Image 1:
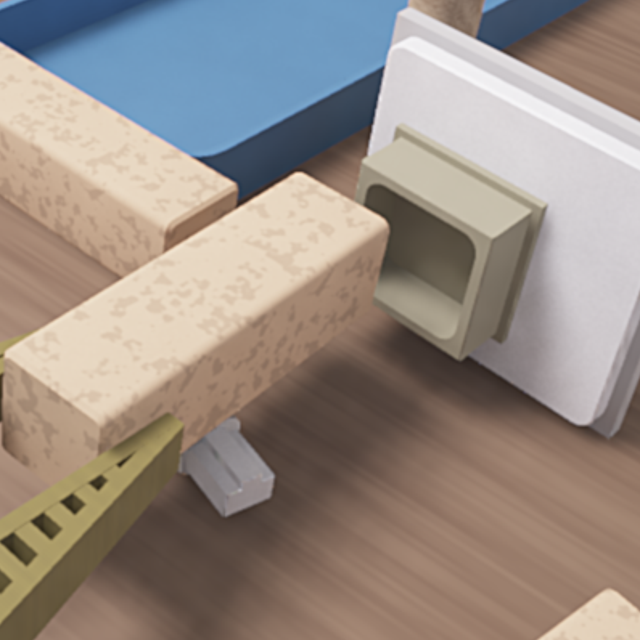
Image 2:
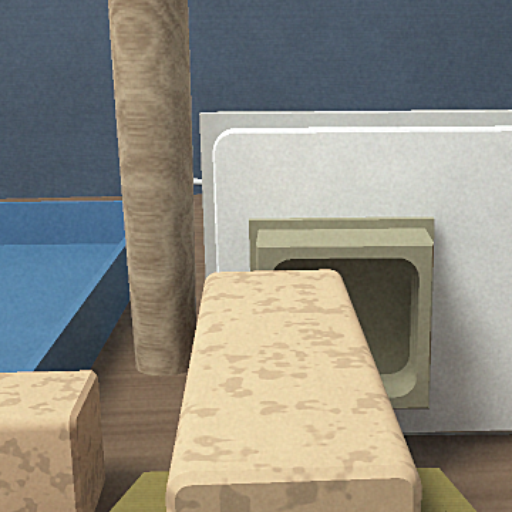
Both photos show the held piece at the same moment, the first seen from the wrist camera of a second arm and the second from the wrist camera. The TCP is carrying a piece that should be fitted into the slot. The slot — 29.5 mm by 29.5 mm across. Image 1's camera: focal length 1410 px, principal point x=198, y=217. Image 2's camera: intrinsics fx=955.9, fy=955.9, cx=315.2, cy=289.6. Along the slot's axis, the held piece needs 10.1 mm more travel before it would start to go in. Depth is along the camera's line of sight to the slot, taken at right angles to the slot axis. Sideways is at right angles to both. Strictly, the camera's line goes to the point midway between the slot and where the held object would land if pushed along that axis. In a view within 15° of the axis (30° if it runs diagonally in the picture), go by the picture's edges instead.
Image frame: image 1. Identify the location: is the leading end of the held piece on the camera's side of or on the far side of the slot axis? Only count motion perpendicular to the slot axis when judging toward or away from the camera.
far side

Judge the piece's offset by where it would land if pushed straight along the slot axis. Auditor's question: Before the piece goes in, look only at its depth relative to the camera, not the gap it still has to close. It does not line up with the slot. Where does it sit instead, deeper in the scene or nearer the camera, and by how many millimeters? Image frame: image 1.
Deeper in the scene, 5.8 mm

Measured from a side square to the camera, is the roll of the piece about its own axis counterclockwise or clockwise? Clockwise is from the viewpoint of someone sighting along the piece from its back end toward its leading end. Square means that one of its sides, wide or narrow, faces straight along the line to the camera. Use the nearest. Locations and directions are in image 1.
counterclockwise

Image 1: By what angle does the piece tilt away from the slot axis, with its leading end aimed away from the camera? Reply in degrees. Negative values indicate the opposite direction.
3

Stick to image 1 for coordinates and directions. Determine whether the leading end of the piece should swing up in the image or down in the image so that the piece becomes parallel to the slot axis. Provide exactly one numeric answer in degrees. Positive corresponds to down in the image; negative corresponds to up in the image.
2
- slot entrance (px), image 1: x=410, y=261
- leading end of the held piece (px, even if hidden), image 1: x=334, y=241
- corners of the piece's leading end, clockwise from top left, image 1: x=299, y=173, x=388, y=223, x=368, y=309, x=284, y=258
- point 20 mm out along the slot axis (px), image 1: x=353, y=300
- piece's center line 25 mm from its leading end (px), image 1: x=263, y=289
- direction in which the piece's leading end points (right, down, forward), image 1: [0.65, -0.39, 0.65]
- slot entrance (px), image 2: x=344, y=329
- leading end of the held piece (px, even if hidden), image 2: x=274, y=335
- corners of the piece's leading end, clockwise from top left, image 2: x=209, y=276, x=337, y=273, x=337, y=392, x=213, y=396
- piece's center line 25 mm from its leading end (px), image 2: x=278, y=380
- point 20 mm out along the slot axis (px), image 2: x=350, y=364
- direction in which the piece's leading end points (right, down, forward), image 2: [-0.07, -0.25, 0.97]
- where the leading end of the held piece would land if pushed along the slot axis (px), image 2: x=275, y=319
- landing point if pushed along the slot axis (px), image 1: x=363, y=223

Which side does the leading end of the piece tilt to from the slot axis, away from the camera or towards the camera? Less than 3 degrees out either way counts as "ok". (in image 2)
ok
